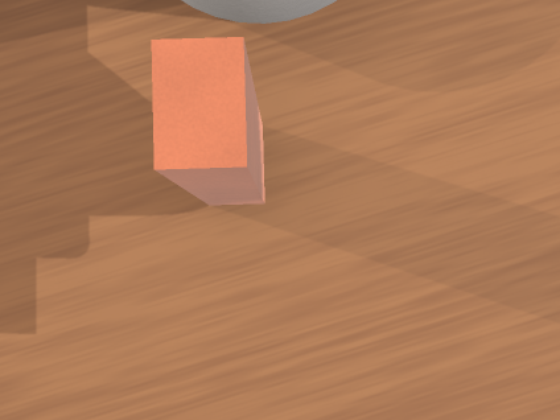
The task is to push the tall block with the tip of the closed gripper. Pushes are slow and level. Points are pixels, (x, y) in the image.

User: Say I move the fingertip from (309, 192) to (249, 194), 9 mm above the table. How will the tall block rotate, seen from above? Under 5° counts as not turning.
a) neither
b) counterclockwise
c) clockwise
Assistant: c
